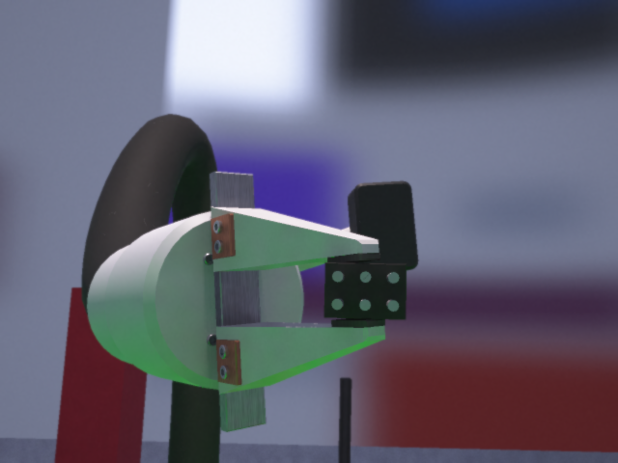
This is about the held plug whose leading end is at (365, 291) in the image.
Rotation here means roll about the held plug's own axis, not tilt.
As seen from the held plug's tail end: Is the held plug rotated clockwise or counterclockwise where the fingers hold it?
counterclockwise
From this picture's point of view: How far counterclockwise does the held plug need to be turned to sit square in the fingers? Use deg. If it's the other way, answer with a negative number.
5.0
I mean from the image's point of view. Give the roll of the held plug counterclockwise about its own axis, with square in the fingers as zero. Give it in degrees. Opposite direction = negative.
-5.0
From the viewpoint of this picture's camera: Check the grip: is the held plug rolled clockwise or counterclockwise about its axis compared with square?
clockwise
